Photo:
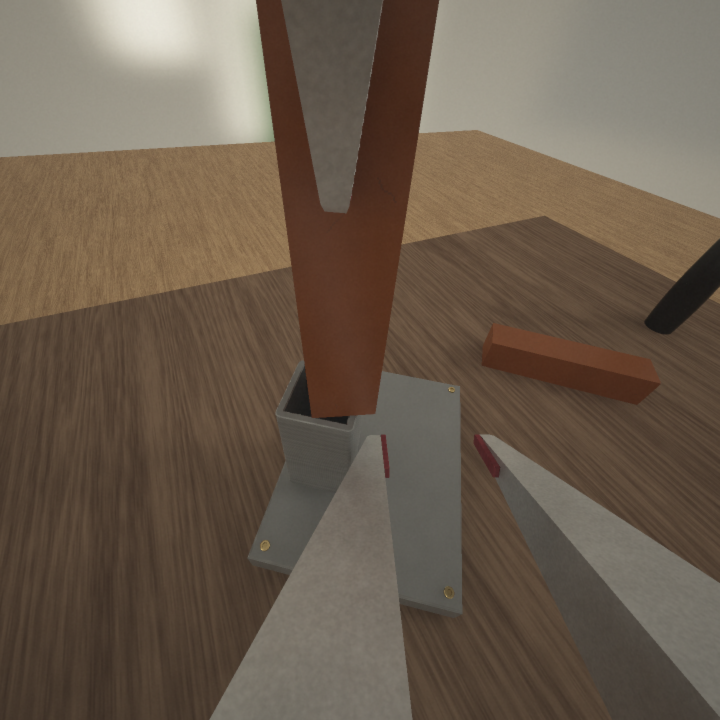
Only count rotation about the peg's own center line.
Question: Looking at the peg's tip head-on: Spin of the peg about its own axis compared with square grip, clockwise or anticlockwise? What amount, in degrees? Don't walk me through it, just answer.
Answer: Clockwise, 9°
